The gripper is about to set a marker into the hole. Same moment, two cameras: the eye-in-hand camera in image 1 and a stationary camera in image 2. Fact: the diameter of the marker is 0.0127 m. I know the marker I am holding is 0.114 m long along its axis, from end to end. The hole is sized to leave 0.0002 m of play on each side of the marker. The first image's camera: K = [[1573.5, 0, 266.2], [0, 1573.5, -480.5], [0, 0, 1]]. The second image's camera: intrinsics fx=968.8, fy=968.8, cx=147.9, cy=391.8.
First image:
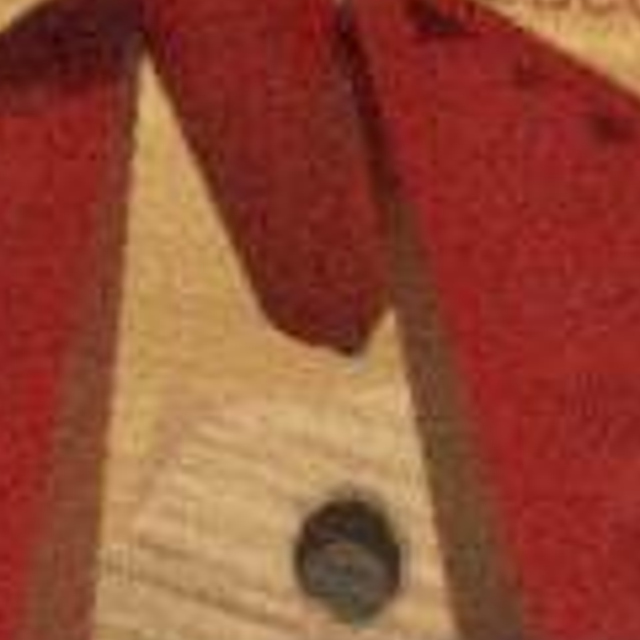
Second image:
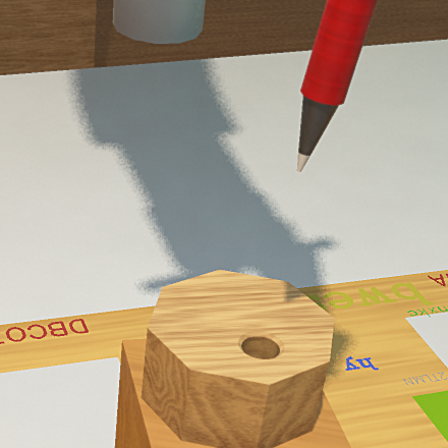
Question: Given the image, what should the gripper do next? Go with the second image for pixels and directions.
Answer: Swing the marker's rear end 6.3 deg left and 5.1 deg to the near side, pivoting on its bottom. Shift the marker 1.6 mm left and 1.2 mm to the far side. Then push it straight in.
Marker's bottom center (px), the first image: [356, 356]
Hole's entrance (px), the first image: [347, 557]
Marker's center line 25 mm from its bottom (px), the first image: [321, 253]
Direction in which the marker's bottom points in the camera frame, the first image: [0.15, 0.70, 0.70]
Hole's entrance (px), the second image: [261, 344]
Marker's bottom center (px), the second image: [299, 171]
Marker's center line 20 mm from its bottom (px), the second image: [319, 105]
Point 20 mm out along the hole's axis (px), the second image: [270, 295]
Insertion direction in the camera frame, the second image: [-0.07, 0.76, 0.64]
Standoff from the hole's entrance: 65.0 mm
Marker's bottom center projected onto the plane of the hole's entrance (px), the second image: [265, 347]
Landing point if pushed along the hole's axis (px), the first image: [342, 539]

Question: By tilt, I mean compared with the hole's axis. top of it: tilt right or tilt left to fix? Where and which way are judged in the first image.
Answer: right
